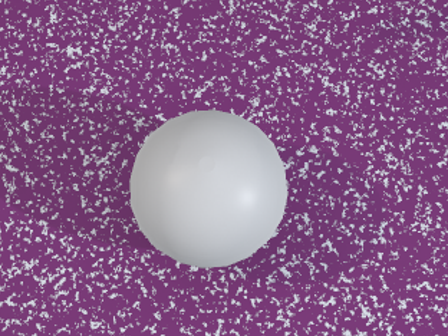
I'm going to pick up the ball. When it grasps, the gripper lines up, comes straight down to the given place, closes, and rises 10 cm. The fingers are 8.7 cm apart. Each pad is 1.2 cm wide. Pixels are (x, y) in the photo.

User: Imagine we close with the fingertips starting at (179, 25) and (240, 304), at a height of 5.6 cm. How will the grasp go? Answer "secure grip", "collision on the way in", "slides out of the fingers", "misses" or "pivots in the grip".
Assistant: misses
